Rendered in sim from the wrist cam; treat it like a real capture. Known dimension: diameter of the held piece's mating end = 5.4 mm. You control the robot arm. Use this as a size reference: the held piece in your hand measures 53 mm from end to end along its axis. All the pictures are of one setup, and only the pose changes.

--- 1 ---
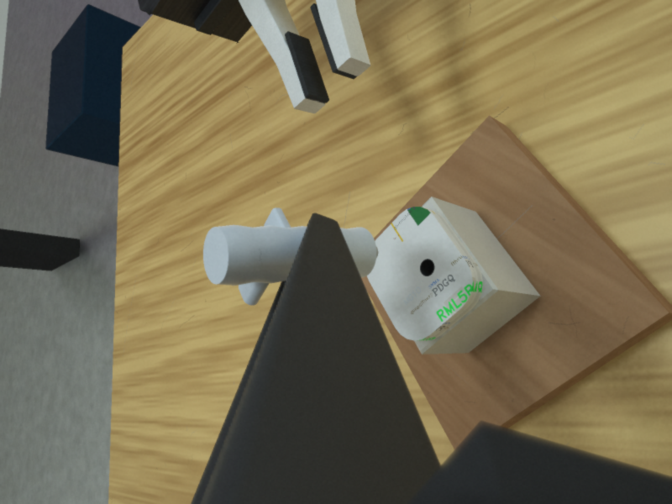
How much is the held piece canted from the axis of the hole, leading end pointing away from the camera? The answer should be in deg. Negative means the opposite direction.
-6
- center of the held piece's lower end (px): (372, 252)
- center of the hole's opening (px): (427, 267)

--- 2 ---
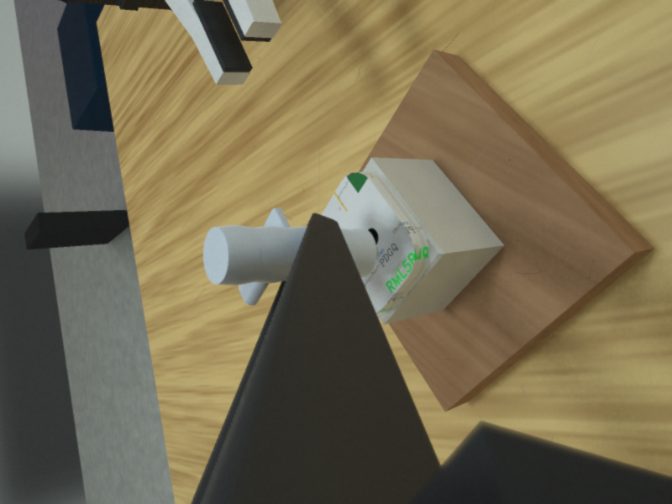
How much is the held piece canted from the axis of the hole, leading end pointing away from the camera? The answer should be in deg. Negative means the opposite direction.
-1
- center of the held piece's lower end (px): (372, 252)
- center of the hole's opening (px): (371, 237)

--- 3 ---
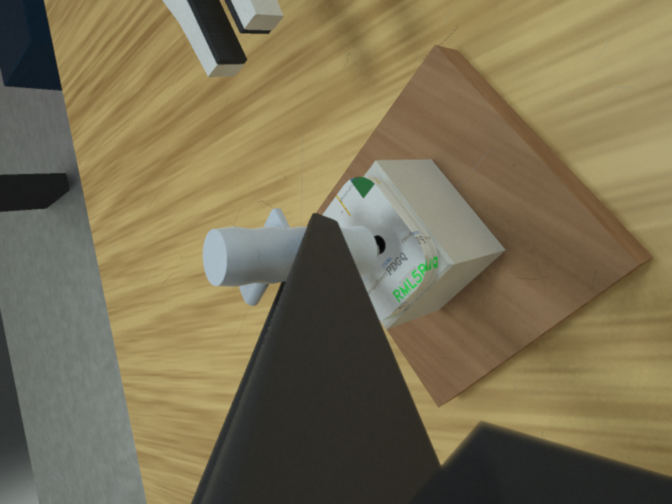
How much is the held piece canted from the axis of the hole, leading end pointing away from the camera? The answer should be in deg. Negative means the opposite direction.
-7
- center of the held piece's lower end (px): (373, 250)
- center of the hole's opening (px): (378, 244)

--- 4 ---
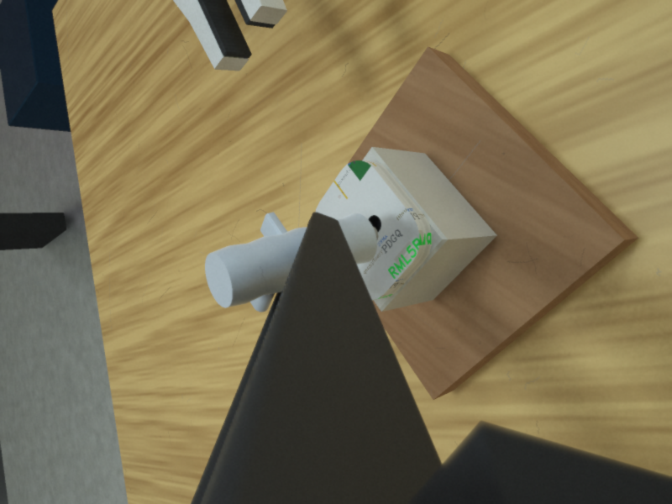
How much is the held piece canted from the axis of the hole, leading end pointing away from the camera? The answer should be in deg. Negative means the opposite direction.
-8
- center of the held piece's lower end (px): (372, 234)
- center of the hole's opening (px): (374, 224)

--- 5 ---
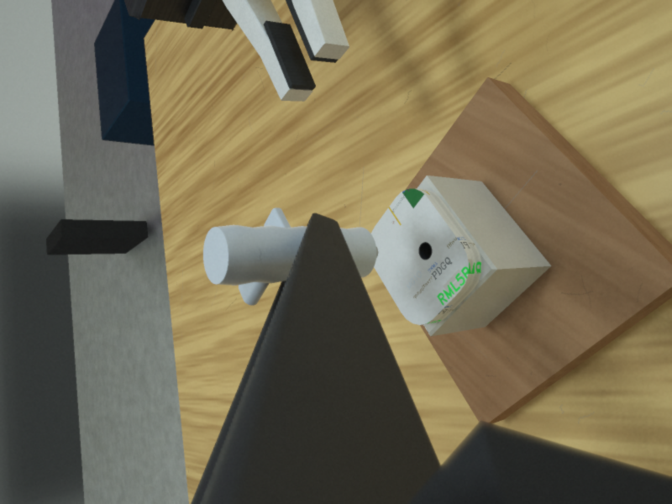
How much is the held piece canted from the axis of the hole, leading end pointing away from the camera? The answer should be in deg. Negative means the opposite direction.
0
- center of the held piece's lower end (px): (372, 252)
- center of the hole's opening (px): (425, 251)

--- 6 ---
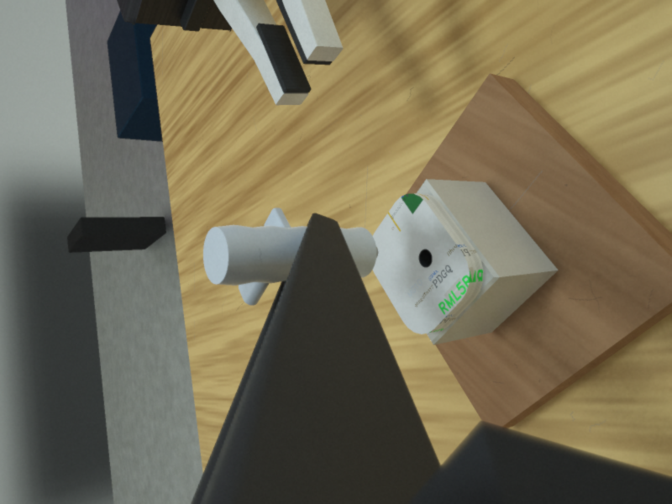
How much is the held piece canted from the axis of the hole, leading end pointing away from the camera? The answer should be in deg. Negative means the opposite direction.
2
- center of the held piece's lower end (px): (372, 252)
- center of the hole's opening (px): (425, 258)

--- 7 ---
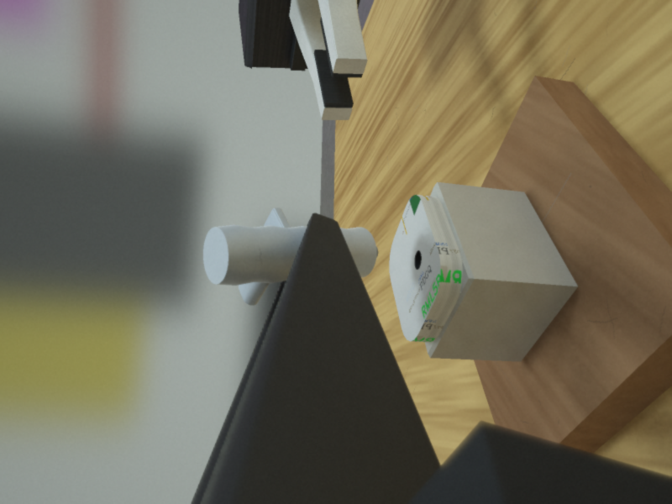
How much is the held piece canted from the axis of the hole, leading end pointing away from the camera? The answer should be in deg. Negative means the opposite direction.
27
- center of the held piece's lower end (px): (372, 252)
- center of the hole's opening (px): (417, 260)

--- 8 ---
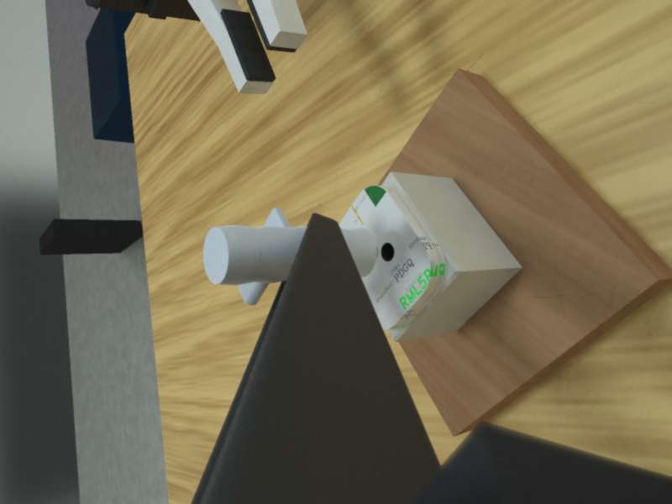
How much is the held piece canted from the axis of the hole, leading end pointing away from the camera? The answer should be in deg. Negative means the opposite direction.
0
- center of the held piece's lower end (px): (372, 252)
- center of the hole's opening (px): (387, 252)
